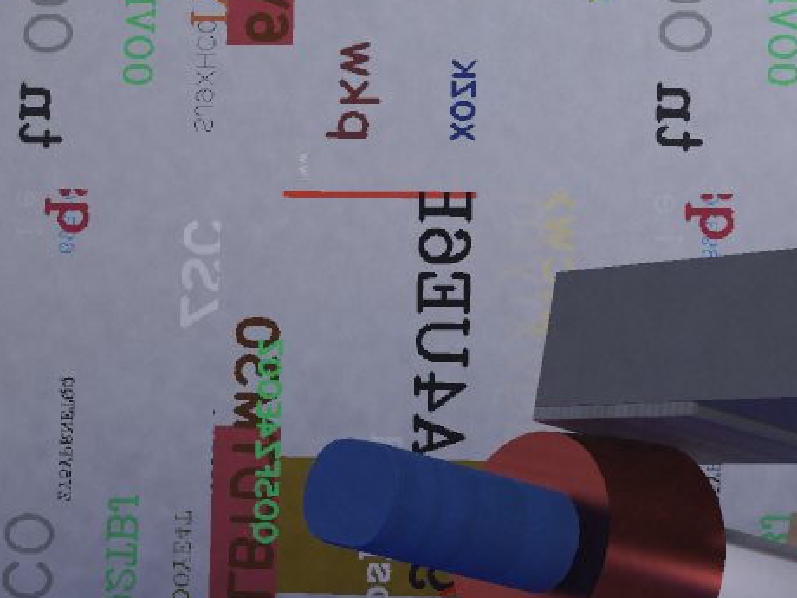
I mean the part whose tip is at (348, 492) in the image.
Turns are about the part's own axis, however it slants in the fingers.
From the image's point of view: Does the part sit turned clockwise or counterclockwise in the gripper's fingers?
clockwise
